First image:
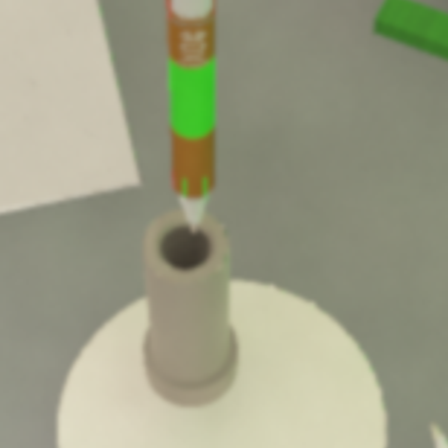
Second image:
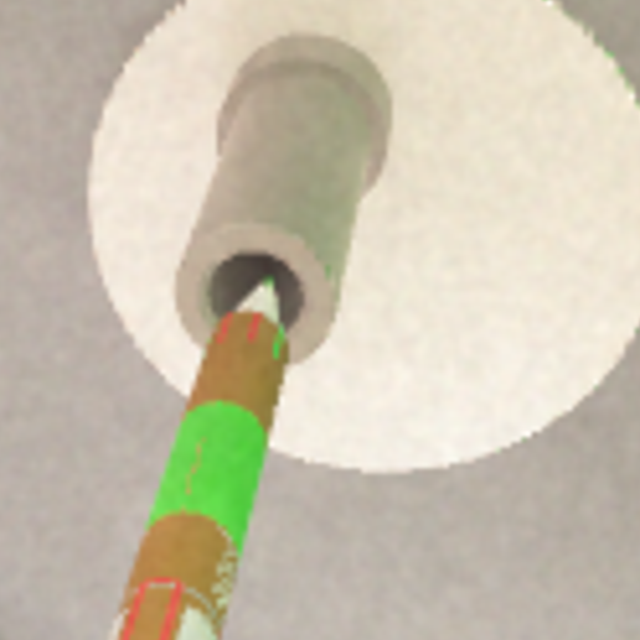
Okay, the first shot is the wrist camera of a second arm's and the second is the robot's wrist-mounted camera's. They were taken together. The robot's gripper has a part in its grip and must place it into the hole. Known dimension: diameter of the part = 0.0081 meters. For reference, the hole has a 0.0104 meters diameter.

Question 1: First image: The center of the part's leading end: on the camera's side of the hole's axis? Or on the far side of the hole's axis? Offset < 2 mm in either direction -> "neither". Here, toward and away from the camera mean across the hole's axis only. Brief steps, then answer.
The first image: leading end at (194, 230), hole at (185, 245)
The second image: leading end at (268, 282), hole at (254, 299)
Let g be the gap along the axis, d the offset away from the first image's camera, and s the offset to the right in the first image
s ≈ 1.9 mm
In the first image it looks 2.9 mm out along the axis: 0.5 g + 0.87 d - 0.01 s = 2.9
In the second image it looks -2.2 mm out along the axis: 0.45 g - 0.84 d - 0.32 s = -2.2
Solving: g = 1.3 mm, d = 2.6 mm
Answer: far side
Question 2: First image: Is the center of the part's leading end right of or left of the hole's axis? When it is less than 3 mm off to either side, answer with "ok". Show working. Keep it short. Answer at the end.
Leading end at (194, 230), hole at (185, 245)
Gap along the axis ≈ 1.3 mm
Pushed straight in, it lands at (194, 233)
Its miss has a component of 9.5 px right
Scale that way ≈ 4.95 px/mm
Offset = 9.5 / 4.95 = 1.9 mm
Answer: ok
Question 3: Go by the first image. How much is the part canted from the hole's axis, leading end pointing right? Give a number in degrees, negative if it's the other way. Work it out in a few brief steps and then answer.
Leading end at (194, 230)
50 mm back along its center line: (192, 76)
If it were straight, that would be at (188, 85)
The difference has a component of 3.6 px right
At about 5.7 px/mm, that's 3.6 / 5.7 = 0.6 mm
Its back end leans asin(0.6 / 50) = 1° that way, so its leading end points left
Answer: -1
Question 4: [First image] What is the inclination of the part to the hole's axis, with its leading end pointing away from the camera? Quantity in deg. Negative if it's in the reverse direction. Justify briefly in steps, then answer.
Leading end at (194, 230)
50 mm back along its center line: (192, 76)
If it were straight, that would be at (188, 85)
The difference has a component of 9.1 px away from the camera
At about 4.61 px/mm, that's 9.1 / 4.61 = 2.0 mm
Its back end leans asin(2.0 / 50) = 2° that way, so its leading end points towards the camera
Answer: -2
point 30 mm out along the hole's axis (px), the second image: (214, 437)
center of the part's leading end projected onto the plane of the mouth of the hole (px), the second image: (269, 277)
